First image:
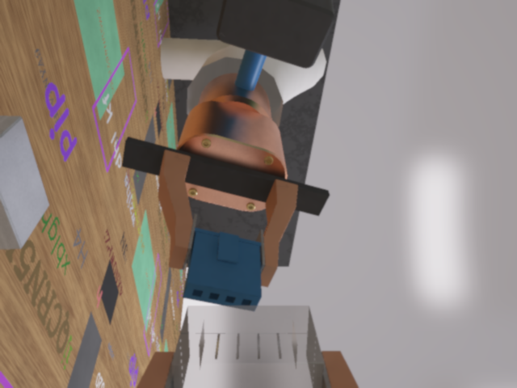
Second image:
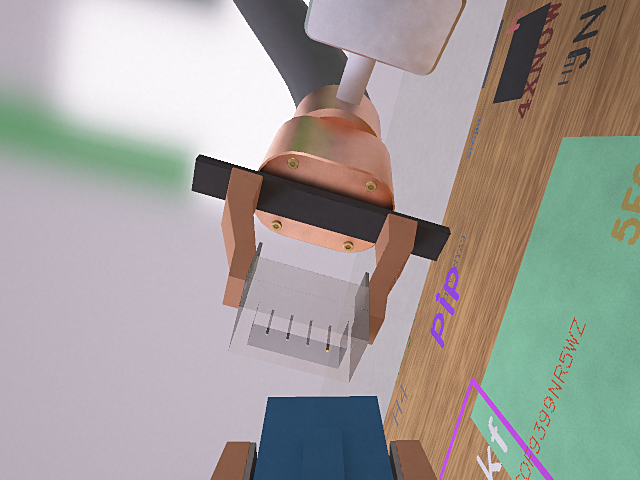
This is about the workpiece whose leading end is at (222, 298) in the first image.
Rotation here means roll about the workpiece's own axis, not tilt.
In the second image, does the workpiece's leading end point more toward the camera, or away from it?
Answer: Away
